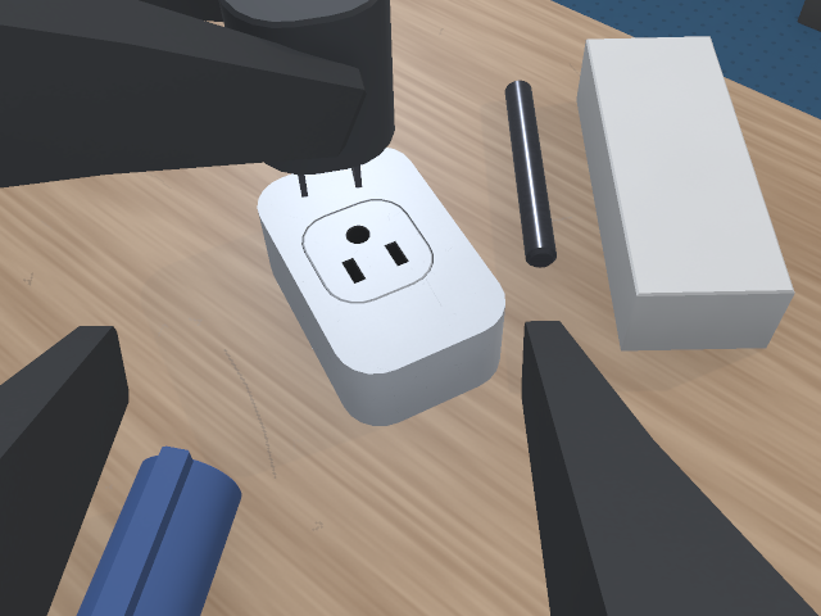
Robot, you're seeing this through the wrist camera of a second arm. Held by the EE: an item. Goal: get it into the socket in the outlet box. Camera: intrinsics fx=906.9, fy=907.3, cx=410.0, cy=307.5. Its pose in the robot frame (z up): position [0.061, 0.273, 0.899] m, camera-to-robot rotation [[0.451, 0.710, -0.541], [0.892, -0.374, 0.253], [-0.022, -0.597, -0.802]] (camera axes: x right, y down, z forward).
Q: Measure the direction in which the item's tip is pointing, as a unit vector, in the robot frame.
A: [-0.06, 0.02, -1.00]
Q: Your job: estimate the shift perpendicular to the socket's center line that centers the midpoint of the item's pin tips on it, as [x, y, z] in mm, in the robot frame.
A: [-0.1, 8.3, 0.0]
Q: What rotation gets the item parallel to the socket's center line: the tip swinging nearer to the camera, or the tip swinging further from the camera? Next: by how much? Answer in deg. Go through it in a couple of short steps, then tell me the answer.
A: If it were straight, the item would be seen about 46° from end-on
It's seen about 42° from end-on
Its top leans 46 - 42 = 4° nearer to the camera, so its tip points further from the camera
=> 4 deg nearer
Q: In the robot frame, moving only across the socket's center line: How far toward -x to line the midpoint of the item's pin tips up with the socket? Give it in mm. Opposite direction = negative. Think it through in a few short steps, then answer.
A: Move to the right ≈ 7.8 mm, along [0.34, 0.94, 0.00]
Move further from the camera ≈ 2.9 mm, along [-0.94, 0.34, 0.00]
x: 7.8 × 0.34 + 2.9 × -0.94 = -0.1 mm
=> 0.1
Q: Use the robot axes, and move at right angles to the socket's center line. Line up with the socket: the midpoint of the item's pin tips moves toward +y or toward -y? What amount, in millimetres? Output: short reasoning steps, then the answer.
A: Move to the right ≈ 7.8 mm, along [0.34, 0.94, 0.00]
Move further from the camera ≈ 2.9 mm, along [-0.94, 0.34, 0.00]
y: 7.8 × 0.94 + 2.9 × 0.34 = 8.3 mm
=> 8.3 mm +y
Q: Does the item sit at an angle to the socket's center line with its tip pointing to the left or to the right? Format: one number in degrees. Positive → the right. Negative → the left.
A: 0
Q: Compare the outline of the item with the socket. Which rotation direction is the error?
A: Clockwise
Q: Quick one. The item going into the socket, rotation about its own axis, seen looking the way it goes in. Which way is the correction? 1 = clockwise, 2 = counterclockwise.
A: 2
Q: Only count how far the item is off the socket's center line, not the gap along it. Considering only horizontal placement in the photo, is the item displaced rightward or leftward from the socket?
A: It's displaced leftward.
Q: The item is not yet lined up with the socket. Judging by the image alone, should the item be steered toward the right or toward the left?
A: Toward the right
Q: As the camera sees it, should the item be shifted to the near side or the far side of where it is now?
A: the far side
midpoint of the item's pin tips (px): x=326, y=167
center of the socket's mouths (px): x=367, y=249
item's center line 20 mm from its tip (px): x=318, y=105
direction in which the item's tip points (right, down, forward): [0.01, 0.55, 0.84]
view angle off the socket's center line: 41 deg
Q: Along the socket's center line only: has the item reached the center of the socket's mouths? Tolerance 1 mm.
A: no
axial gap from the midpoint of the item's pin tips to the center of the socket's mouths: 34.6 mm
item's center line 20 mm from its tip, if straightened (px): x=317, y=101
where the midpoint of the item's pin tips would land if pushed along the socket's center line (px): x=339, y=260
